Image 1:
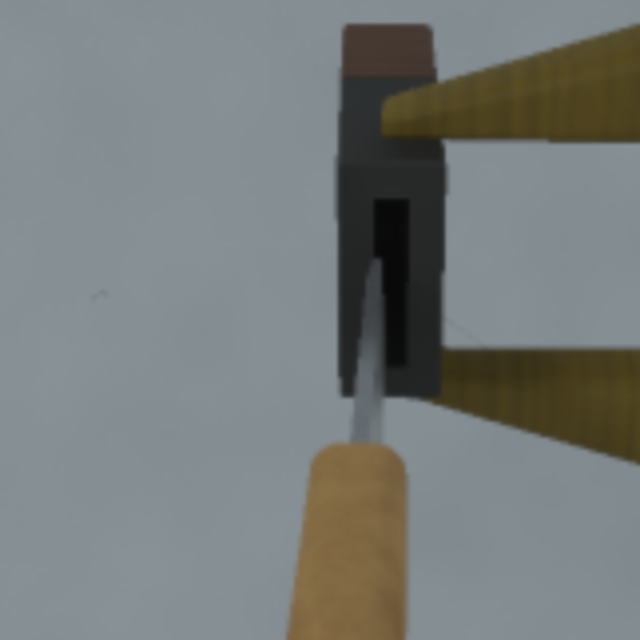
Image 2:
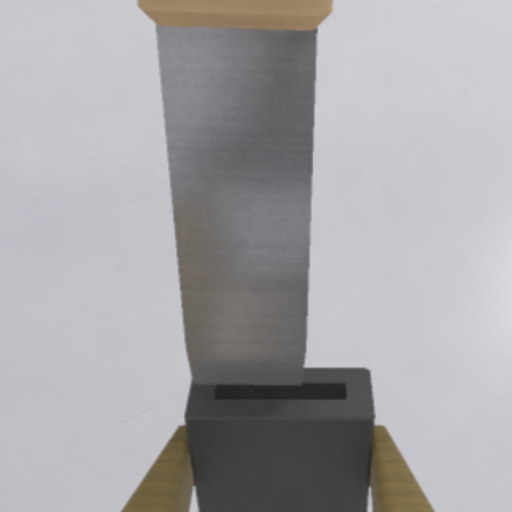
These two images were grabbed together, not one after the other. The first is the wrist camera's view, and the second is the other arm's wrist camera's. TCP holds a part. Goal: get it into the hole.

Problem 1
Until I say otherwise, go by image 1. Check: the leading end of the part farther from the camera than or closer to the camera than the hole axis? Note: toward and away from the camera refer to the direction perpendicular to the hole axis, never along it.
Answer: Farther

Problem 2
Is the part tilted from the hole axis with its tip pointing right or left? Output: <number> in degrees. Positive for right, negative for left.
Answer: 2

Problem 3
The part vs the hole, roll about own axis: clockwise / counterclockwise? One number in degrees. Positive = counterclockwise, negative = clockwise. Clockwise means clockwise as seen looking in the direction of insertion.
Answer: 1

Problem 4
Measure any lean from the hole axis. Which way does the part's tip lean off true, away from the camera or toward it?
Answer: Away

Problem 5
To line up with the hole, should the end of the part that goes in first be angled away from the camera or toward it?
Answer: toward
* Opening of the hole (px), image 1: (390, 285)
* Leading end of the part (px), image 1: (377, 329)
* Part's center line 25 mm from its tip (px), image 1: (371, 408)
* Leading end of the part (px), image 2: (247, 383)
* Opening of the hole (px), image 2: (280, 391)
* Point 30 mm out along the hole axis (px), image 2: (275, 237)
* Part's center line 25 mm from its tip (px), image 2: (243, 255)
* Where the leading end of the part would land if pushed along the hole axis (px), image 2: (247, 384)
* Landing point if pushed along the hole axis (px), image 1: (377, 328)
